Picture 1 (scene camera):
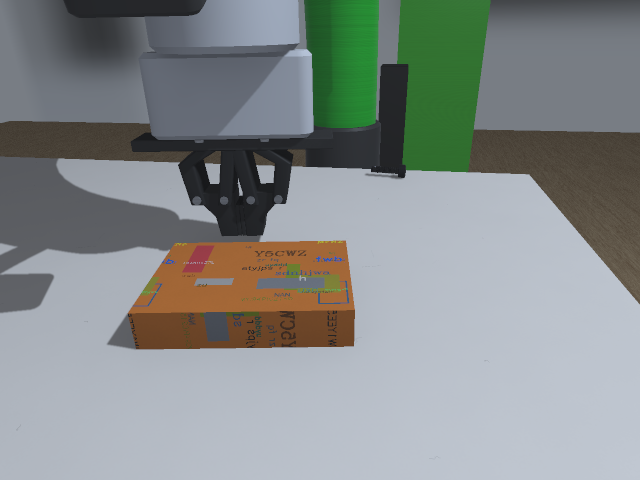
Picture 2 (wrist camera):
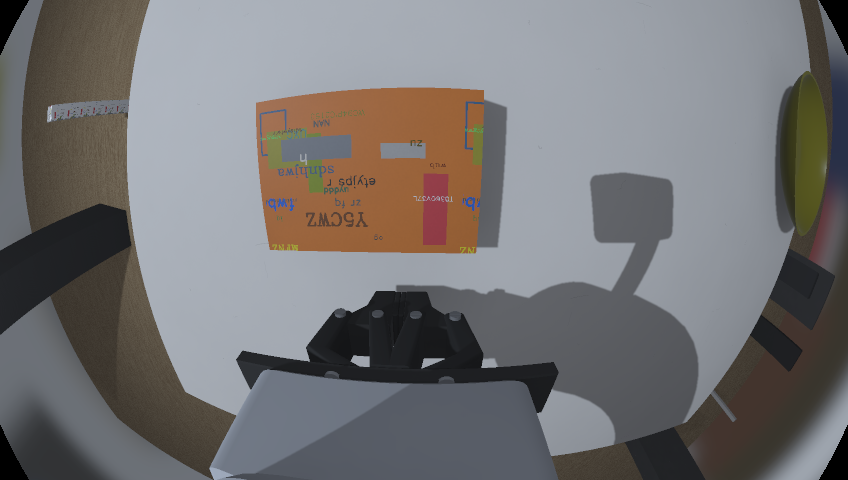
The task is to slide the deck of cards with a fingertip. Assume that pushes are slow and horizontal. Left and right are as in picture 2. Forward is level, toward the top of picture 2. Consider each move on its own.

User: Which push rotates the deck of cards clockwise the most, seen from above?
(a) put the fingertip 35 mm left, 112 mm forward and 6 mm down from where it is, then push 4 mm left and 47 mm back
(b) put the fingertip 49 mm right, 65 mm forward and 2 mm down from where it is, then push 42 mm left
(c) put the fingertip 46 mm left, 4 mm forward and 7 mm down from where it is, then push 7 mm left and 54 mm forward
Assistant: (c)

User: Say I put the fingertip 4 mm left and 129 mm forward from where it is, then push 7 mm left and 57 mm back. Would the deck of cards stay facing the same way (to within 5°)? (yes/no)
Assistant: yes

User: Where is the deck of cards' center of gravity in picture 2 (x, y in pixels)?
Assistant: (366, 170)

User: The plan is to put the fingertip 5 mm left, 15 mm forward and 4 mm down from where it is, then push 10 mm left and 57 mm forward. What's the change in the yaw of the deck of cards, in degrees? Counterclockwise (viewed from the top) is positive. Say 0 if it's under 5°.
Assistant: 0

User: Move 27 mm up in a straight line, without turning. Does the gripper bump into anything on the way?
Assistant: No

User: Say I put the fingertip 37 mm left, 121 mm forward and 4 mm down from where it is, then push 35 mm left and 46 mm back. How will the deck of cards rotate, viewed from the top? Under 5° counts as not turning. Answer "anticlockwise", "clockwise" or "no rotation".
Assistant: anticlockwise

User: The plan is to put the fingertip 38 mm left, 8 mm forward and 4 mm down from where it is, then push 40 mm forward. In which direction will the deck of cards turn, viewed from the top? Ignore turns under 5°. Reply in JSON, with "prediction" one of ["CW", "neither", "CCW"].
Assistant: {"prediction": "CW"}

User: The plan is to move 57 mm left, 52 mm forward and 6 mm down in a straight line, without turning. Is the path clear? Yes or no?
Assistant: No

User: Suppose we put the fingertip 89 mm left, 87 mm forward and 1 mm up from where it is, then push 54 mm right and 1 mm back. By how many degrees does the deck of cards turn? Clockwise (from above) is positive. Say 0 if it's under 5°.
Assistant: 16
